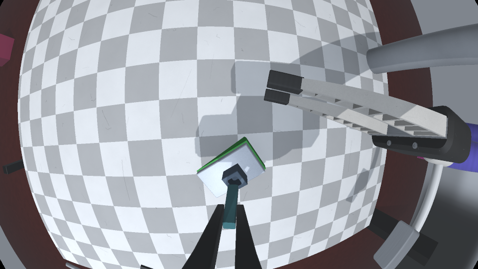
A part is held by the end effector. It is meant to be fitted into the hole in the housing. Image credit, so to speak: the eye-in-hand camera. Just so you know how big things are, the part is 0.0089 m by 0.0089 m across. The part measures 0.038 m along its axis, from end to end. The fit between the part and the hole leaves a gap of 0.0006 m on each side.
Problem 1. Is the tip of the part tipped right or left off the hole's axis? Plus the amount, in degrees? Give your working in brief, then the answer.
Tip at [233, 188]
30 mm back along its center line: [230, 216]
If it were straight, that would be at [231, 211]
The difference has a component of 0.9 px left
At about 1.39 px/mm, that's 0.9 / 1.39 = 0.6 mm
Its back end leans asin(0.6 / 30) = 1° that way, so its tip points right
Answer: Right, 1°
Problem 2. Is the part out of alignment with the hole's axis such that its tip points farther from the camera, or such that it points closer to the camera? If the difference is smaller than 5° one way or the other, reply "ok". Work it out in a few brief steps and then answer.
Tip at [233, 188]
30 mm back along its center line: [230, 216]
If it were straight, that would be at [231, 211]
The difference has a component of 5.9 px farther from the camera
At about 0.98 px/mm, that's 5.9 / 0.98 = 6.0 mm
Its back end leans asin(6.0 / 30) = 12° that way, so its tip points closer to the camera
Answer: Closer
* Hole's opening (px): [234, 182]
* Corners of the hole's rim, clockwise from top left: [226, 180], [236, 175], [242, 183], [233, 188]
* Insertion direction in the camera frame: [0.02, -0.26, 0.96]
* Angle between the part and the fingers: 27°
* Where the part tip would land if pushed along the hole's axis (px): [233, 182]
